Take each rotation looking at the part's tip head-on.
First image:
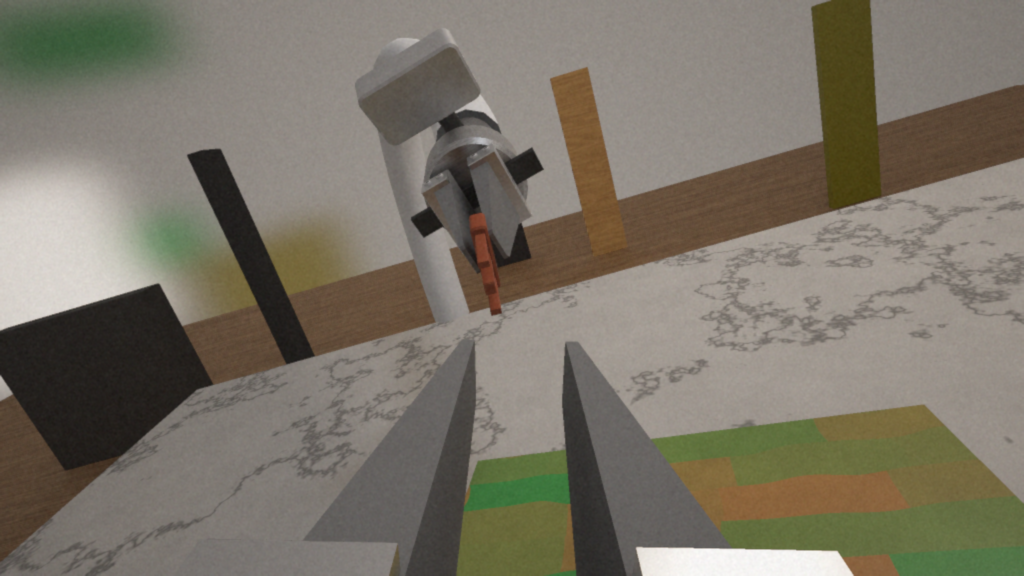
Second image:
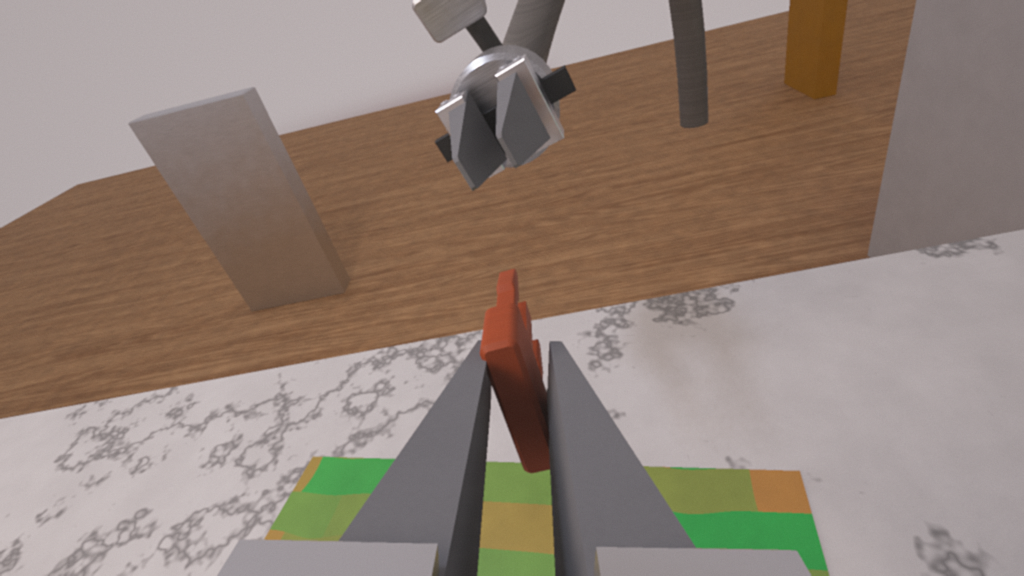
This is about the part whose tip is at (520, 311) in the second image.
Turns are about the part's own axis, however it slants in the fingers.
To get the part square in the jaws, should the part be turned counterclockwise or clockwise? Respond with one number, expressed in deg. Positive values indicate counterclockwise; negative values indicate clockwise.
17

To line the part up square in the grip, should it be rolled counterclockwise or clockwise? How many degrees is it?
17° counterclockwise
